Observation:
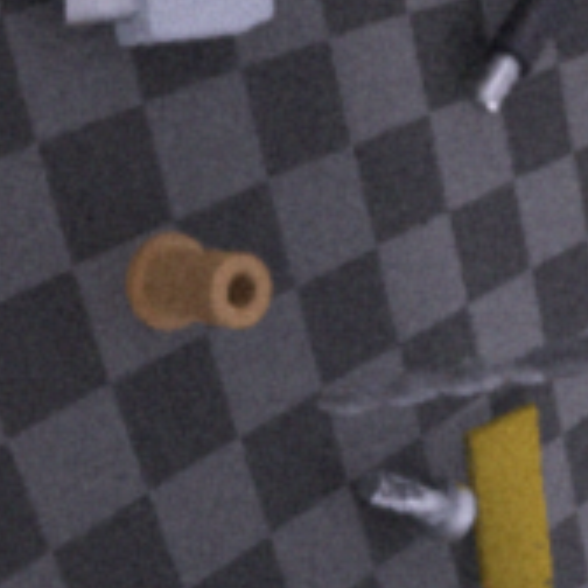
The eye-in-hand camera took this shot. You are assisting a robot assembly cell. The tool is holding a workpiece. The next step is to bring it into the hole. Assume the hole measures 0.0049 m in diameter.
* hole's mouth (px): (243, 291)
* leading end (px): (328, 401)
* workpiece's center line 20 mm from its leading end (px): (433, 382)
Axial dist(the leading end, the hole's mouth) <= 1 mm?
no
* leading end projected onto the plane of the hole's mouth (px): (250, 383)
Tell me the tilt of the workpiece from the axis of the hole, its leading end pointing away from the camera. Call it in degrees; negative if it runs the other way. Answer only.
4.2
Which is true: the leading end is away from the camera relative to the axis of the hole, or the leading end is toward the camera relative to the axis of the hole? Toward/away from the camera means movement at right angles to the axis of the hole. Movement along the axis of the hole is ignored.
away
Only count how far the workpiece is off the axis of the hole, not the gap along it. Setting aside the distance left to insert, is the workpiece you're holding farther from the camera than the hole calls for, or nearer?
Farther
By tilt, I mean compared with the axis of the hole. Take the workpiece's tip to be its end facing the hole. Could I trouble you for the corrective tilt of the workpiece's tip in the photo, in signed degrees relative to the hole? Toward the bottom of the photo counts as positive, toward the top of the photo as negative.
-14.5°
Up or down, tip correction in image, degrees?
Up 14.5°
